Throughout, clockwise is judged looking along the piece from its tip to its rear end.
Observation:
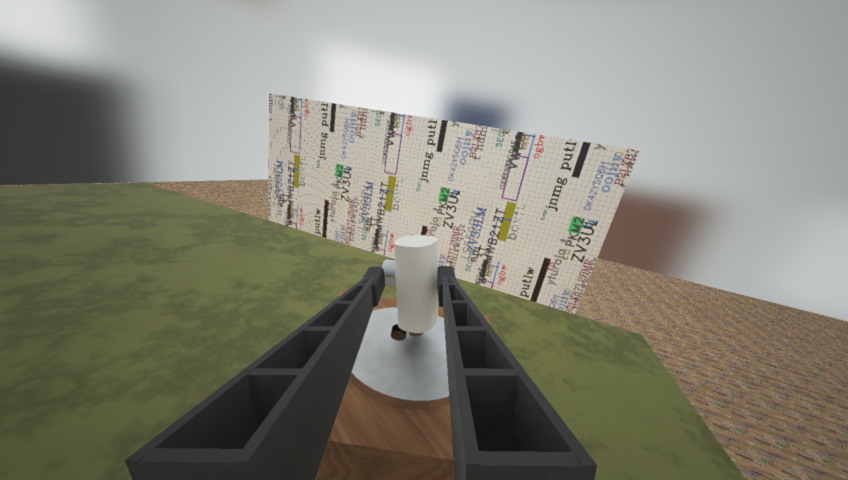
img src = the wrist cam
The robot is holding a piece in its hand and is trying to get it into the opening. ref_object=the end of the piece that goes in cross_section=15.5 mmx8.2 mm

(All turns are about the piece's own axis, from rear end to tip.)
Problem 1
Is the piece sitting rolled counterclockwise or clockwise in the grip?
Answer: Counterclockwise

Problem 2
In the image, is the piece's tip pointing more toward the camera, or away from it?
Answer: Away
